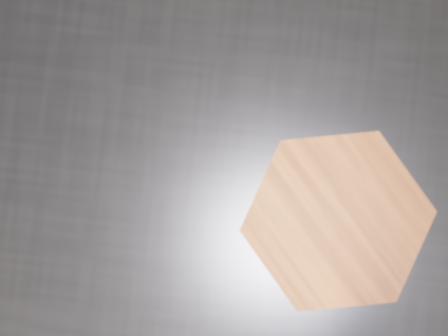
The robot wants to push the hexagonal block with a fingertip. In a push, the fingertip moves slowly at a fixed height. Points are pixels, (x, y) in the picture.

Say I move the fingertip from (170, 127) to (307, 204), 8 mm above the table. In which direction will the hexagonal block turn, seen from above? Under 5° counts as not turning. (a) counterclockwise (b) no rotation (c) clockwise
b
